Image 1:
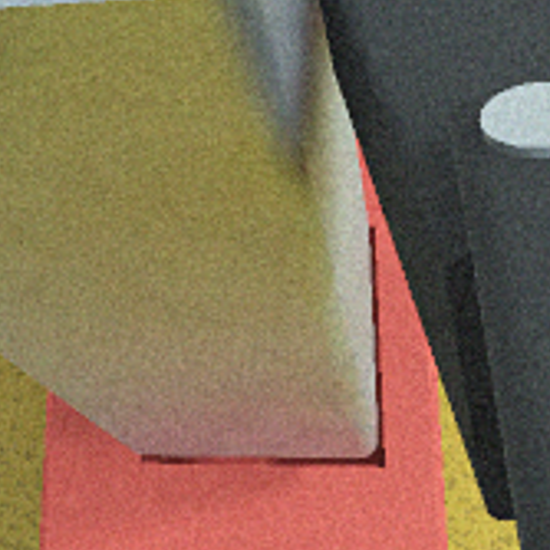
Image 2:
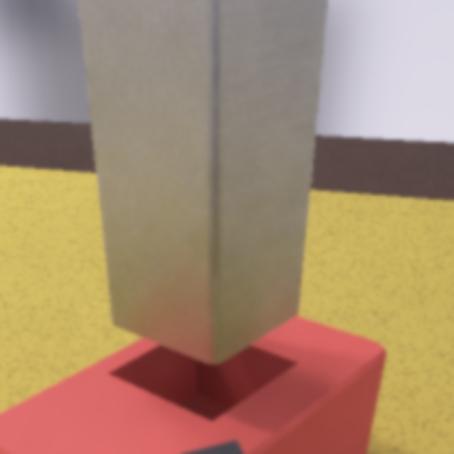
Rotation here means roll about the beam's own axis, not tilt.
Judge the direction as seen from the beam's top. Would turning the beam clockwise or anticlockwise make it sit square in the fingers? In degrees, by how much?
anticlockwise, 11.8°

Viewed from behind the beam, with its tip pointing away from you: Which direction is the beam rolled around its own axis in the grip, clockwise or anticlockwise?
clockwise

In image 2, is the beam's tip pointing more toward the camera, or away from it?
away

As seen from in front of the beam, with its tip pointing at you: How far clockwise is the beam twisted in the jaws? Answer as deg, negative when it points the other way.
-11.8
